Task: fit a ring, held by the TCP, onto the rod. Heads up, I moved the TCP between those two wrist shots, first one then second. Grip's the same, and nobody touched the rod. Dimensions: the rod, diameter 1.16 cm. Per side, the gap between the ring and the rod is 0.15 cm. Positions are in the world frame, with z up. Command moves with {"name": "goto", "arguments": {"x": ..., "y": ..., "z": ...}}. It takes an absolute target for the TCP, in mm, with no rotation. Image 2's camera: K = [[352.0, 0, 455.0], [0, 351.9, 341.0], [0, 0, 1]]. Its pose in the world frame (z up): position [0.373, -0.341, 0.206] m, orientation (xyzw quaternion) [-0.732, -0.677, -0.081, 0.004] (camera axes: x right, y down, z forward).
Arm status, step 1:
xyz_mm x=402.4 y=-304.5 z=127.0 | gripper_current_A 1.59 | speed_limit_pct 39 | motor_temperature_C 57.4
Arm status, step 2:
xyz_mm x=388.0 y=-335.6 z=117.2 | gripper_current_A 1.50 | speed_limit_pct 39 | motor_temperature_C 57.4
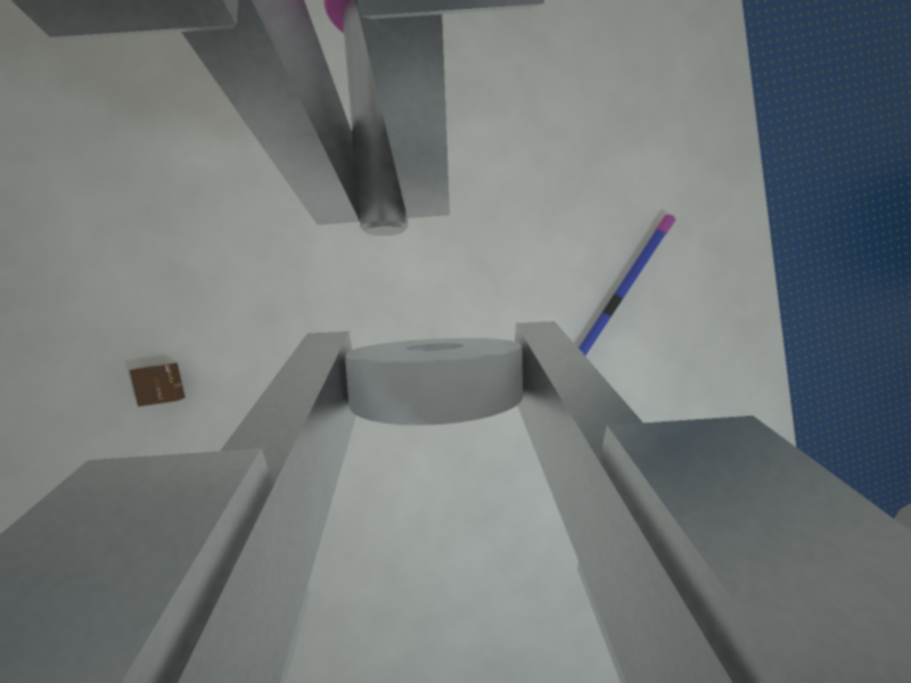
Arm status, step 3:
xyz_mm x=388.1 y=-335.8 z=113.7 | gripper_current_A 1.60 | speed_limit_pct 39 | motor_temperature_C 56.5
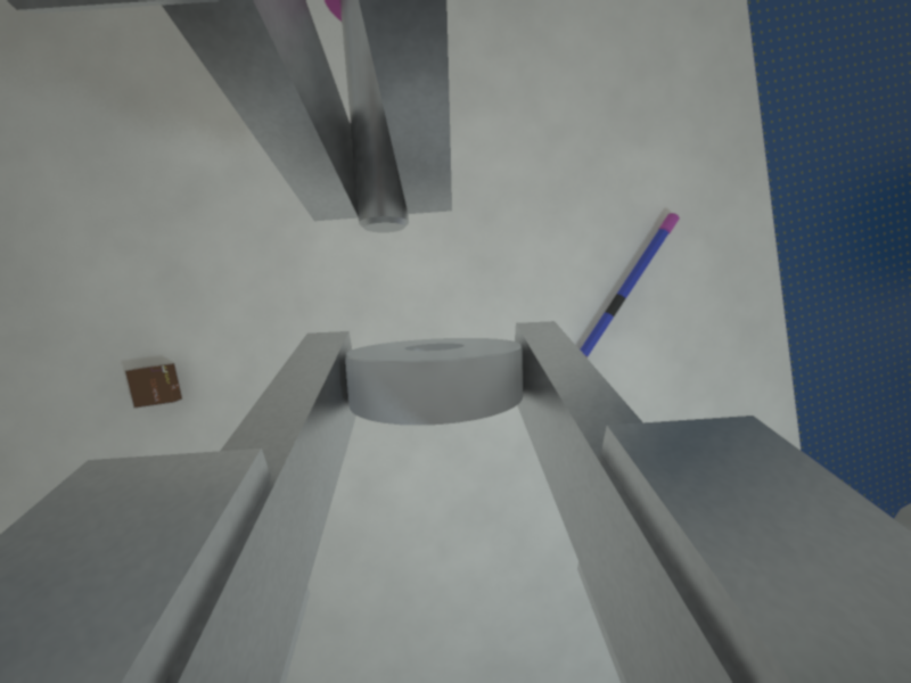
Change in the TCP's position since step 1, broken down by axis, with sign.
x=-14.3 y=-31.3 z=-13.3
